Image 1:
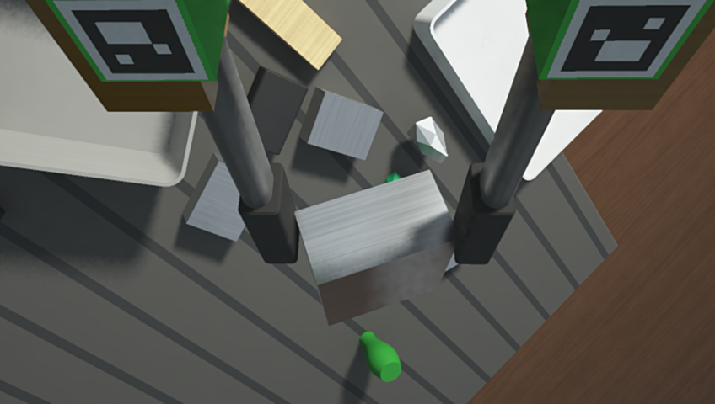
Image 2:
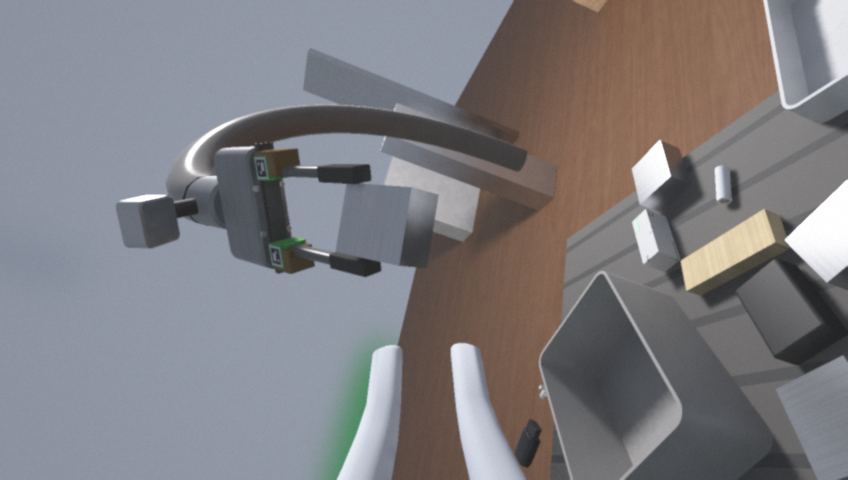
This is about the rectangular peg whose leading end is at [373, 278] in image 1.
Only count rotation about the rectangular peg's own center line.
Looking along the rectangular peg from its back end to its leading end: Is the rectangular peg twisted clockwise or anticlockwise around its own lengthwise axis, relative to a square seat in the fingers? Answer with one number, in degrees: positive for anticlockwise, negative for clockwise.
+20
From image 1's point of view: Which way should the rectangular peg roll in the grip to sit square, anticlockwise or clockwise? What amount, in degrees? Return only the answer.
clockwise, 20°
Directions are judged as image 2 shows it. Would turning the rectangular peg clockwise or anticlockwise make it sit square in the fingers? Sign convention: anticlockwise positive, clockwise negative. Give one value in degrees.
+20
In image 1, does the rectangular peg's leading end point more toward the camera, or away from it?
away
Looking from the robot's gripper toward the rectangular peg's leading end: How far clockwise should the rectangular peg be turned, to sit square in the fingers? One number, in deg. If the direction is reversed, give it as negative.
+20
